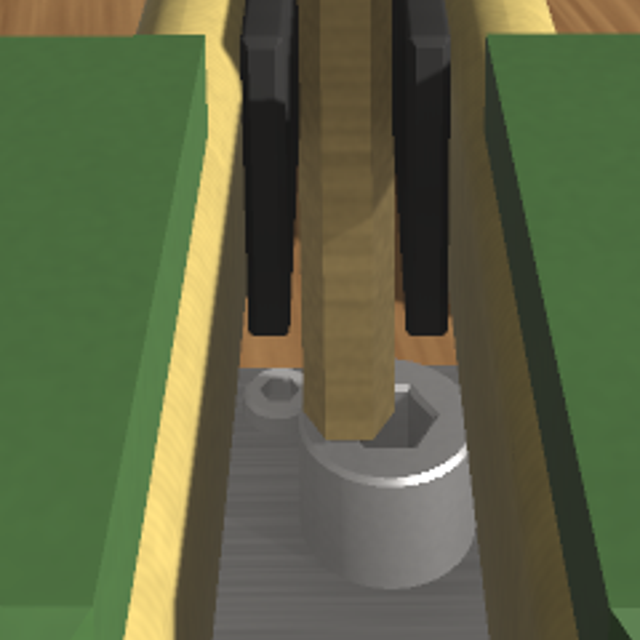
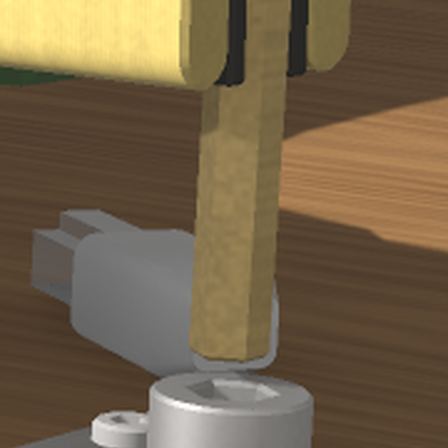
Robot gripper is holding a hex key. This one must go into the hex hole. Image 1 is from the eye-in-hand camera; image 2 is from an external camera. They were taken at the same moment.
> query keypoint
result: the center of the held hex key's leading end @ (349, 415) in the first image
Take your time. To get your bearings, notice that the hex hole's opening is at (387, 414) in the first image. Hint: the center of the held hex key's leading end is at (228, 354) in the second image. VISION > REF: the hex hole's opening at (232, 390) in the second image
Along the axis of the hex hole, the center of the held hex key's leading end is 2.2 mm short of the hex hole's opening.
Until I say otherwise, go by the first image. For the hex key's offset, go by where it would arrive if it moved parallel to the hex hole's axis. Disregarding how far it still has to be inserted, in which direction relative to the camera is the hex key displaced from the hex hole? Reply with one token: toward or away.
toward
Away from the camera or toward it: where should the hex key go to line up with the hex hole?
Away from it
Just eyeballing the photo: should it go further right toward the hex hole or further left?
It should go further right.
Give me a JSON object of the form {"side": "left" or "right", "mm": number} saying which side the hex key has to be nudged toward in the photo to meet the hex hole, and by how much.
{"side": "right", "mm": 3.1}
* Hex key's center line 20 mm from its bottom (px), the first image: (346, 186)
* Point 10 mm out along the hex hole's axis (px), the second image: (238, 279)
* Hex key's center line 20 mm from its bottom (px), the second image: (241, 133)
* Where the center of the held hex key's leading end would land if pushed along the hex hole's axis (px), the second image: (227, 379)
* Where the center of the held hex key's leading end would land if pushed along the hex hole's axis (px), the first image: (349, 440)
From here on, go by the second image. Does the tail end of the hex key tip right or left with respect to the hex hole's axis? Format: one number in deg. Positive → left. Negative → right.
0
